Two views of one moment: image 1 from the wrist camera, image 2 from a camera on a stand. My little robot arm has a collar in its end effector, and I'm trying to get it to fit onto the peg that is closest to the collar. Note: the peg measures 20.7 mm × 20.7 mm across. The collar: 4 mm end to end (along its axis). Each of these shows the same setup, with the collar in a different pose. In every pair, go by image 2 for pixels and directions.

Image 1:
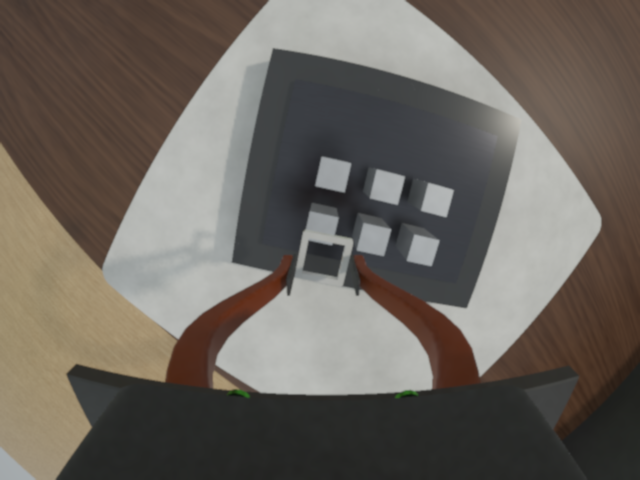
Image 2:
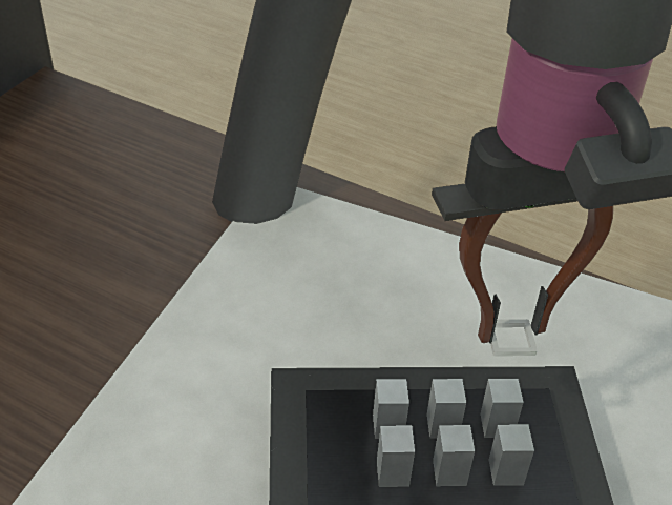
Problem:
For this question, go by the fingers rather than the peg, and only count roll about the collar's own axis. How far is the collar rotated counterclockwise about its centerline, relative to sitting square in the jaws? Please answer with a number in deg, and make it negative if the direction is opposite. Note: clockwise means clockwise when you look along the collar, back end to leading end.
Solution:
-12
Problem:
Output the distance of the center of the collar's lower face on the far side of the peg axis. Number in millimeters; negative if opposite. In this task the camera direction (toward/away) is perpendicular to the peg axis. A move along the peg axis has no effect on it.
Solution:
4.4
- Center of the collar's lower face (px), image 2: (510, 339)
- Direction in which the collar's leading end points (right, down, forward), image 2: [-0.03, 0.73, 0.69]

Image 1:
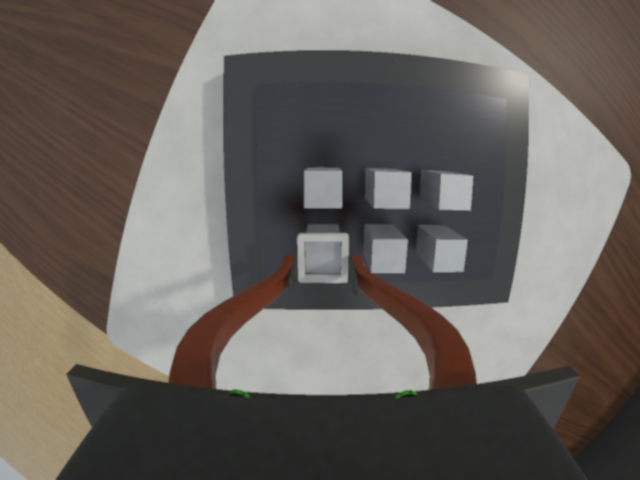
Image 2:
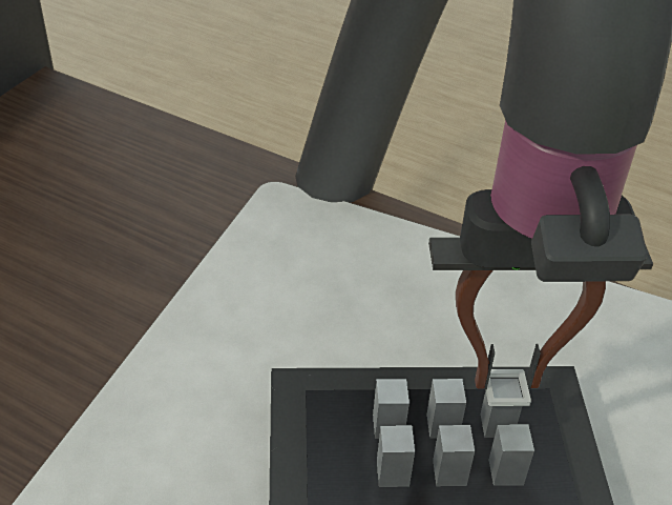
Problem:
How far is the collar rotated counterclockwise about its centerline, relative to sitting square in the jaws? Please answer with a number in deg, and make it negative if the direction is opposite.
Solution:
0
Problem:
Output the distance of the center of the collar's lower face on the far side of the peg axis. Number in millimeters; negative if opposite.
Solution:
0.0
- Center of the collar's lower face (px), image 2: (505, 389)
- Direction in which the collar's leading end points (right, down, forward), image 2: [-0.03, 0.73, 0.69]
